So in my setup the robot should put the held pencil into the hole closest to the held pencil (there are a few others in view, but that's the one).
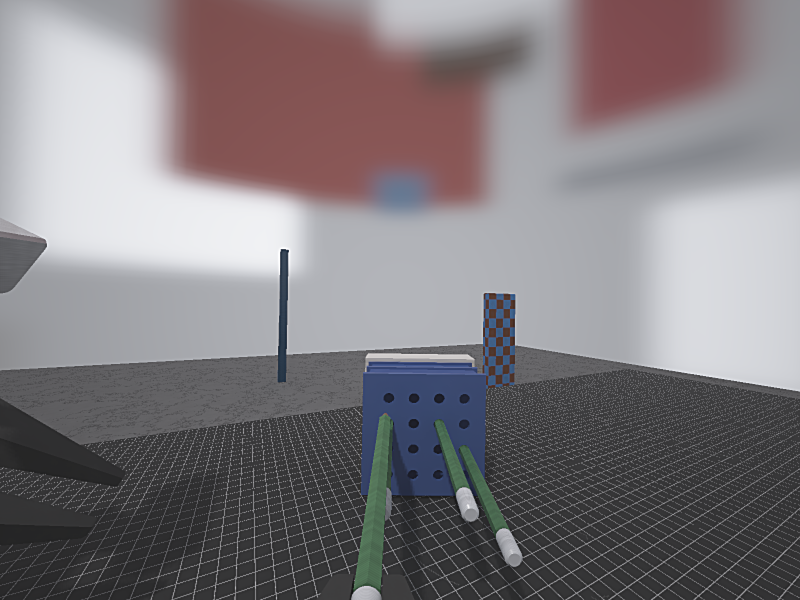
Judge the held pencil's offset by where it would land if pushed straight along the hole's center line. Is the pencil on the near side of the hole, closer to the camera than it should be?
No
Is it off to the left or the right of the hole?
left
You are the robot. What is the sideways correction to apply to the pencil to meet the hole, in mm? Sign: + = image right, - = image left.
+1 mm
